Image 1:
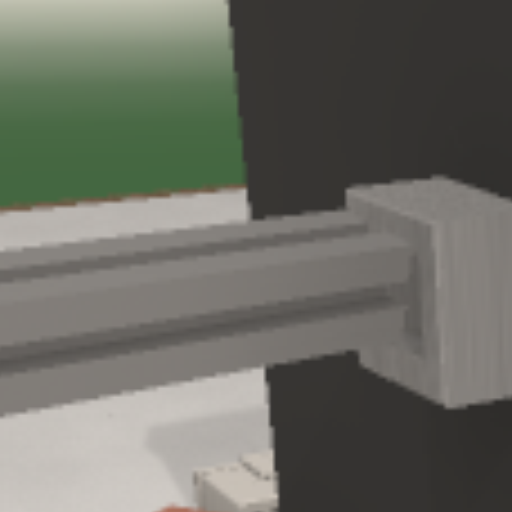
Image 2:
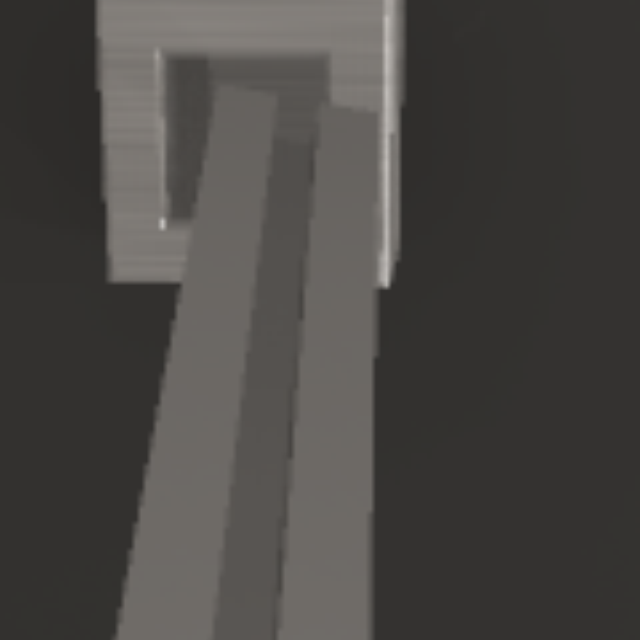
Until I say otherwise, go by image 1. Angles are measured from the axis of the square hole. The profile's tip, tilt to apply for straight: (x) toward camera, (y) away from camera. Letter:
x
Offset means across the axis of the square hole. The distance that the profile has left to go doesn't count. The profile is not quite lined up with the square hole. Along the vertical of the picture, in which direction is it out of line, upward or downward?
Upward
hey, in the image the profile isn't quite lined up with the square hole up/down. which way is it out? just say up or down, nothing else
up
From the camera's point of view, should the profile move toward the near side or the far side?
Toward the far side.
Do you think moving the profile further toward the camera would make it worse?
Yes
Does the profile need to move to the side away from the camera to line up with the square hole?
Yes
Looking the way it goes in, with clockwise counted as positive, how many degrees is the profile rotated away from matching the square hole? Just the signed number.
+11
